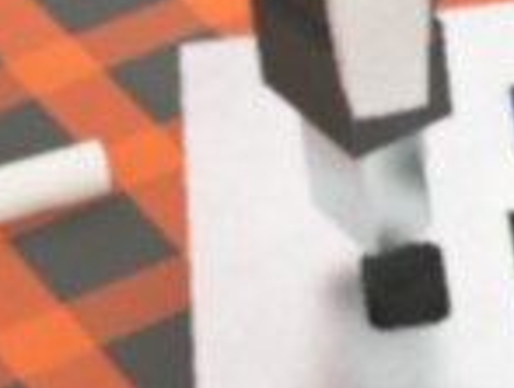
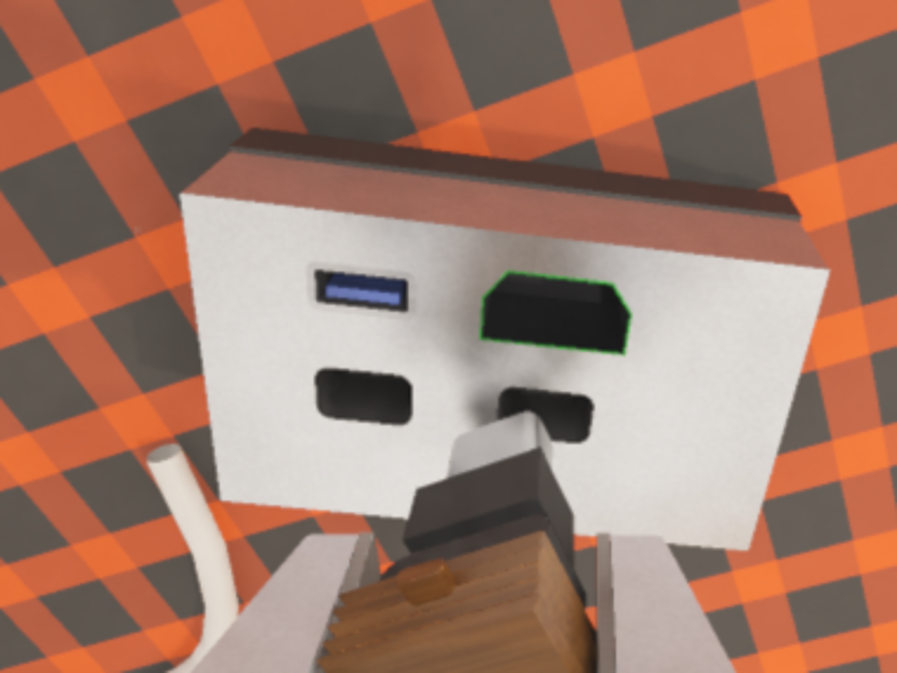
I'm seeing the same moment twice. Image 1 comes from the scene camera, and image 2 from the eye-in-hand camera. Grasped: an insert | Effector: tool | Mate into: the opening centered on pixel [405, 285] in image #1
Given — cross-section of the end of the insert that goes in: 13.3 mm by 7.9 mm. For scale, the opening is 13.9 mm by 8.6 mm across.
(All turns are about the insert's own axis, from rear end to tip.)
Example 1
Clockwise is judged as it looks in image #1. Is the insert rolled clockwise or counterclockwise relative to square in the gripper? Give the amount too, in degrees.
counterclockwise, 21°
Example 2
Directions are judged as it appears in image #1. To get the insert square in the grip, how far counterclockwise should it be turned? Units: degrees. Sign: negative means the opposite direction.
-21
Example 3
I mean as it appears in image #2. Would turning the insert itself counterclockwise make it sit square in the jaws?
no
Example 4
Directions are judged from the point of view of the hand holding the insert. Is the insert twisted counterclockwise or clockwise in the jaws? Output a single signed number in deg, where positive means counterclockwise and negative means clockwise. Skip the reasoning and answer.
21
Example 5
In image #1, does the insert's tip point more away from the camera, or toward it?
away
